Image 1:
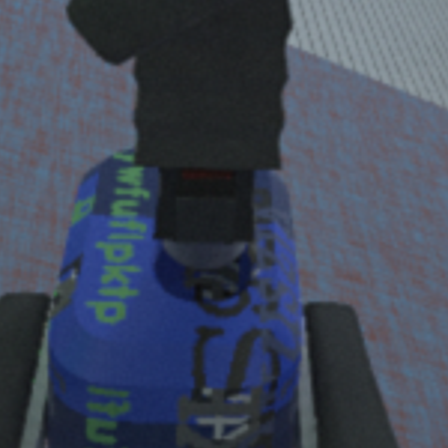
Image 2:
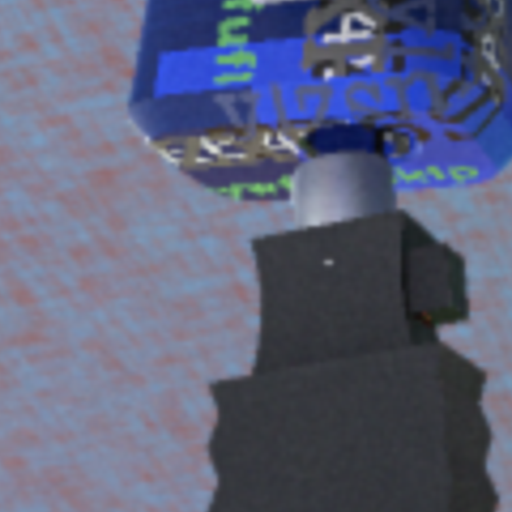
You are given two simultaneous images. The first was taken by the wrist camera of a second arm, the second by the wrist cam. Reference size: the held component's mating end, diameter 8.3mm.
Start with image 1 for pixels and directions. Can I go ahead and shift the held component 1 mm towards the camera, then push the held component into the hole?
Not yet. Tilt the held component's back end 7 deg away from the camera, pivoting on its tip. Then make that move, and push it straight in.
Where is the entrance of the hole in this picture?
(204, 262)
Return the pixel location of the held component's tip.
(204, 235)
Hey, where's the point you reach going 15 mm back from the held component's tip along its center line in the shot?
(209, 106)
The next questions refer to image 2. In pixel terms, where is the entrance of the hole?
(360, 146)
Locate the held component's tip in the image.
(343, 169)
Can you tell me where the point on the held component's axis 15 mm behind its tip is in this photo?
(351, 358)
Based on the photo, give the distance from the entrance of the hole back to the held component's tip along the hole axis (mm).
2
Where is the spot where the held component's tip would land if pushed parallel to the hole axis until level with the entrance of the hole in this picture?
(345, 148)
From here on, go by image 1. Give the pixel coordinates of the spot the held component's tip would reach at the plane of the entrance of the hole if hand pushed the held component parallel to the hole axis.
(203, 251)
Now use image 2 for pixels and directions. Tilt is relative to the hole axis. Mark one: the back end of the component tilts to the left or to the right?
right
